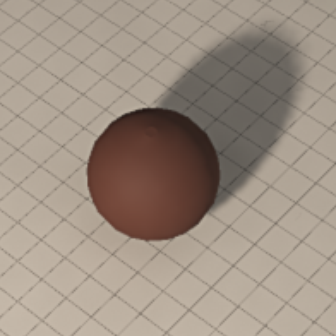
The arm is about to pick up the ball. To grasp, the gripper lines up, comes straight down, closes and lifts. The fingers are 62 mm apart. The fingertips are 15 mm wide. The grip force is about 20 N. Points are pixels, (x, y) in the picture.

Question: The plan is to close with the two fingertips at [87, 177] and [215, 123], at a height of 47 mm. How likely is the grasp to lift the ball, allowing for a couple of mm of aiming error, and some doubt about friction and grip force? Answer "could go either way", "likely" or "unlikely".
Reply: could go either way
